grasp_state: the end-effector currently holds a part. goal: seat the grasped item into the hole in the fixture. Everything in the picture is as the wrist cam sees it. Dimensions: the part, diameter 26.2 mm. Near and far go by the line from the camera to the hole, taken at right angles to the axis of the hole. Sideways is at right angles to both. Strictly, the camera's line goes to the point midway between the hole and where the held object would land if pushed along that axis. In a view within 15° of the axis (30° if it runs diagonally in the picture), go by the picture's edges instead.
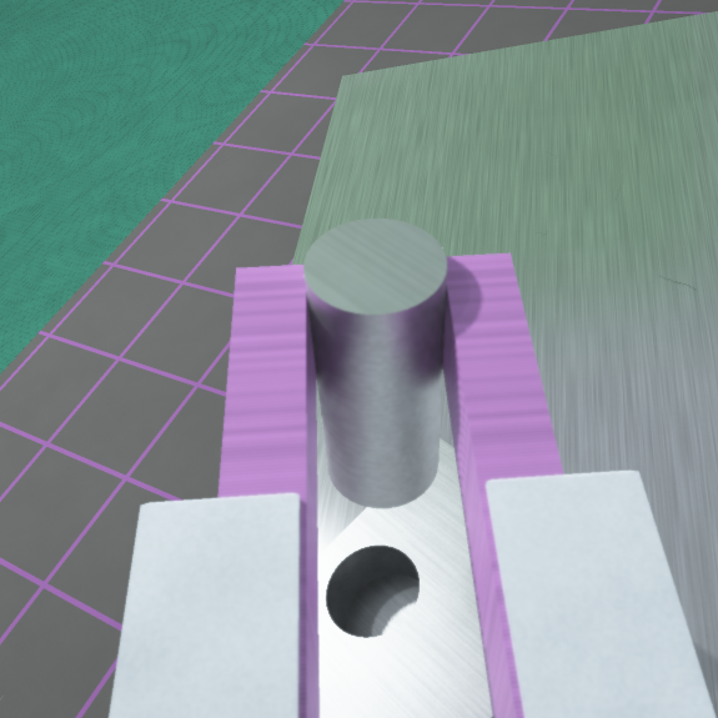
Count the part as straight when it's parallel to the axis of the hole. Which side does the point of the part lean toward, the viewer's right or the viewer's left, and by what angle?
The viewer's left, 13.4°
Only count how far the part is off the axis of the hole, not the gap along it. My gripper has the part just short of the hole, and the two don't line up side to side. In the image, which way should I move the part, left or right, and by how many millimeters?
Left, 18.2 mm
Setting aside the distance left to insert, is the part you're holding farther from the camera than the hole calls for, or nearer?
Farther
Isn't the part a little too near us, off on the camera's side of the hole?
No
